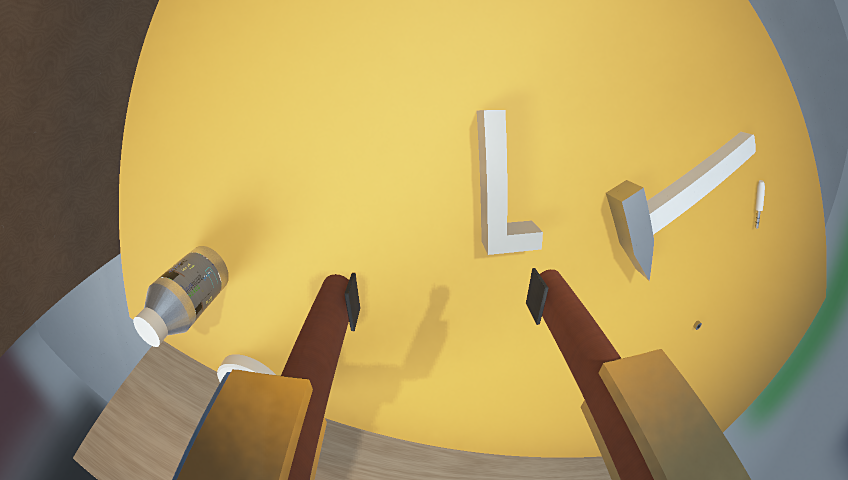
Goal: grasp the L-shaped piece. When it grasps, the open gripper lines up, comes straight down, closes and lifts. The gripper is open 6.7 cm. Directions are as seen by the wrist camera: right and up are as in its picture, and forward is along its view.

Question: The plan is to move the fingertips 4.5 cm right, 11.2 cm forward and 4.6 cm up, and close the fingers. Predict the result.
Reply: It's held firmly, and lifts cleanly.

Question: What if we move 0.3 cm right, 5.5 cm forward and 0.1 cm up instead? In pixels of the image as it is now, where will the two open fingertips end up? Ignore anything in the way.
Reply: [384, 272] and [502, 269]

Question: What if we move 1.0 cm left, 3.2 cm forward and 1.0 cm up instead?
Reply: [352, 260] and [488, 257]

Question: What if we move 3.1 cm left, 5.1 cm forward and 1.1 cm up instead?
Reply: [323, 254] and [442, 253]

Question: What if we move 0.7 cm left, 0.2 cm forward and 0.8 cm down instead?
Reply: [342, 308] and [509, 304]
